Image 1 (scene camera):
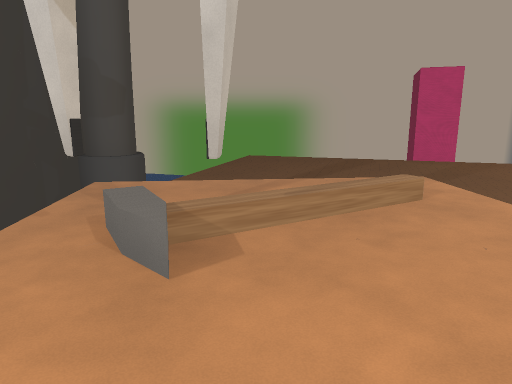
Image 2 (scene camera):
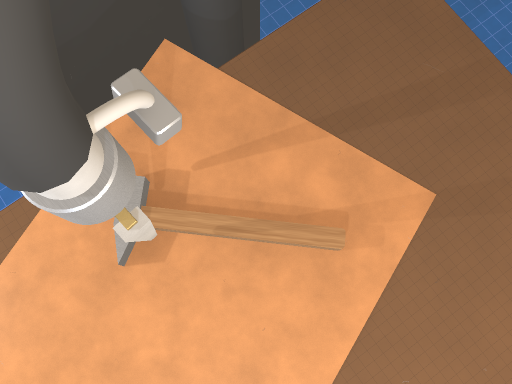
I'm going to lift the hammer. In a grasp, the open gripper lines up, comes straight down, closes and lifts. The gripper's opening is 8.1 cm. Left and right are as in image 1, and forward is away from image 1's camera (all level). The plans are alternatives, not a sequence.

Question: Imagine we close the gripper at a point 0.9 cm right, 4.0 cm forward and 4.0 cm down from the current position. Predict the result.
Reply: A finger hits the hammer on the way in.

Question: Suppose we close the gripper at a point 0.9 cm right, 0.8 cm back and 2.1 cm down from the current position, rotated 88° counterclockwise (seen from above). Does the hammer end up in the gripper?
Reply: No.

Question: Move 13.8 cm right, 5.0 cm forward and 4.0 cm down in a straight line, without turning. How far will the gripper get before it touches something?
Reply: About 11.9 cm

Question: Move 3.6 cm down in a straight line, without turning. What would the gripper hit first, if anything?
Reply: Nothing
